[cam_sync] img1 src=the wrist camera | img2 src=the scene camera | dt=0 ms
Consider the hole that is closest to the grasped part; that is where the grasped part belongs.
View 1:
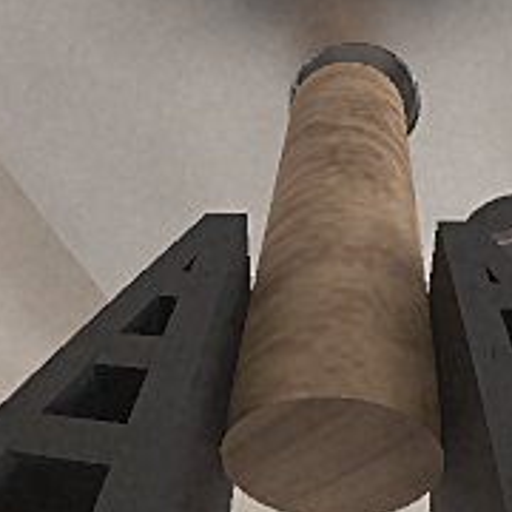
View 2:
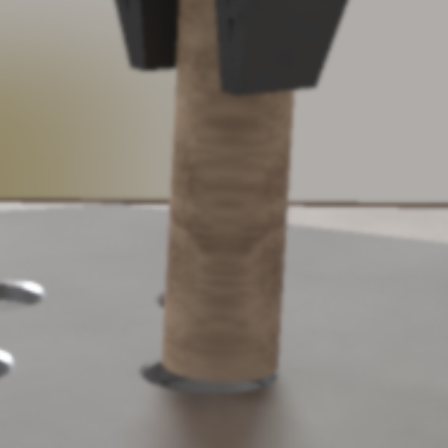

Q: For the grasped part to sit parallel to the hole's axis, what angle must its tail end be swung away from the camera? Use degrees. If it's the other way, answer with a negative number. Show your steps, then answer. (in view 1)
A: Tip at (347, 114)
50 mm back along its center line: (340, 293)
If it were straight, that would be at (354, 291)
The difference has a component of 1.5 px farther from the camera
At about 6.35 px/mm, that's 1.5 / 6.35 = 0.2 mm
Its tail end leans asin(0.2 / 50) = 0° that way
Answer: 0
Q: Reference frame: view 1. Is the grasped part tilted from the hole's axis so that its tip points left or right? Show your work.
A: Tip at (347, 114)
50 mm back along its center line: (340, 293)
If it were straight, that would be at (354, 291)
The difference has a component of 14.9 px left
At about 8.36 px/mm, that's 14.9 / 8.36 = 1.8 mm
Its tail end leans asin(1.8 / 50) = 2° that way, so its tip points right
Answer: Right
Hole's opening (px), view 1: (354, 104)
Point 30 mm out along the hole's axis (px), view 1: (360, 188)
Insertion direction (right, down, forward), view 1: [0.01, -0.54, 0.84]
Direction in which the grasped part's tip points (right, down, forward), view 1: [0.05, -0.55, 0.84]
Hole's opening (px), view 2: (209, 371)
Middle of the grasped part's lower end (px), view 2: (220, 362)
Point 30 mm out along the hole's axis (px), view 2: (214, 204)
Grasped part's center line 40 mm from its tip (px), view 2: (232, 139)
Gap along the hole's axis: 1.7 mm
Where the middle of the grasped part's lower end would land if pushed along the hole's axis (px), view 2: (219, 372)
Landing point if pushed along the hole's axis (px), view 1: (347, 110)
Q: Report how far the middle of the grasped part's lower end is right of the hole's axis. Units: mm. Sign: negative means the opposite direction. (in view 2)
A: +1.8
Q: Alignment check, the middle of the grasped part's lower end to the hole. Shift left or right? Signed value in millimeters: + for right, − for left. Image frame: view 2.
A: -1.8
